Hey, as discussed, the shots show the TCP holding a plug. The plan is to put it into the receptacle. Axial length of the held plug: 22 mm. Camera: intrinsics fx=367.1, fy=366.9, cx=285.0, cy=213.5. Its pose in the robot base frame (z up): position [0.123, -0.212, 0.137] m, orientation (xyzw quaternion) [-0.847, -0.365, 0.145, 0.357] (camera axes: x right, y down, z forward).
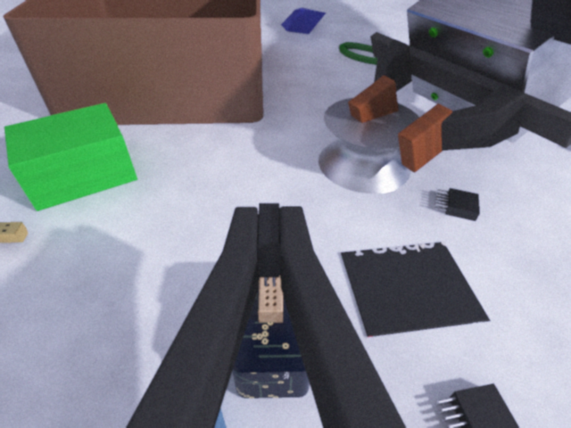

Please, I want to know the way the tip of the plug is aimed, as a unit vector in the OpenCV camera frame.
[-0.02, 0.71, 0.70]
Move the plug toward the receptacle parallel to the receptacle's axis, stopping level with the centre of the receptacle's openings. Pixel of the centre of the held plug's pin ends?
(270, 287)
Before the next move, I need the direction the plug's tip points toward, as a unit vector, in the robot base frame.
[0.00, 0.00, -1.00]
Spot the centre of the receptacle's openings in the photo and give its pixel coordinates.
(270, 287)
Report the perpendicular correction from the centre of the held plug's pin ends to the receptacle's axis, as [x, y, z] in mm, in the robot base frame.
[0.1, 0.0, 0.0]
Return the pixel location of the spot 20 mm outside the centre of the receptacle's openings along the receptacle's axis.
(269, 250)
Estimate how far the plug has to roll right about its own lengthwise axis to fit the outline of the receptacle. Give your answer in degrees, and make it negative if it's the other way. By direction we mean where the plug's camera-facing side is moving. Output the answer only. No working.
0.0
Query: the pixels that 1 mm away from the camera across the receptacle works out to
2.5
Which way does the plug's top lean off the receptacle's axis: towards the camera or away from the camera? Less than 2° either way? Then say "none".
none
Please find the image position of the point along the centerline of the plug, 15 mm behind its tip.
(269, 237)
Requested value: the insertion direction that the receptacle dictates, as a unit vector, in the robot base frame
[0.00, 0.00, -1.00]
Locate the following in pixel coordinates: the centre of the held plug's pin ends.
(270, 268)
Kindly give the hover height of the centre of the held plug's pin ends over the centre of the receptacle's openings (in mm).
11
